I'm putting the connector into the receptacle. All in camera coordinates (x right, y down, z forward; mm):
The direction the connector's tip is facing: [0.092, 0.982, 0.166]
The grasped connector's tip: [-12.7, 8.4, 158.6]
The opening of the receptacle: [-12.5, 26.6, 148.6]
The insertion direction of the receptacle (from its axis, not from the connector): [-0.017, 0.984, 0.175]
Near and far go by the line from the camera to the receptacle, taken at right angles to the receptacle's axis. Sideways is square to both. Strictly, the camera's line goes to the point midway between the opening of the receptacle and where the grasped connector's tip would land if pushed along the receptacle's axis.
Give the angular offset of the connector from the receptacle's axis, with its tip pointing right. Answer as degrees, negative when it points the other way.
6
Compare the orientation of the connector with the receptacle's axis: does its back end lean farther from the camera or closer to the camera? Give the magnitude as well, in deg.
farther, 1 degree
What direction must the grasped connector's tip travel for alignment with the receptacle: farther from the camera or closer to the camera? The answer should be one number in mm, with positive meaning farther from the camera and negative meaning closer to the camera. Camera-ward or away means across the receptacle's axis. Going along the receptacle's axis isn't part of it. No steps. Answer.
-13
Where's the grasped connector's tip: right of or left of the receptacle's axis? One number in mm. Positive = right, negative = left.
1
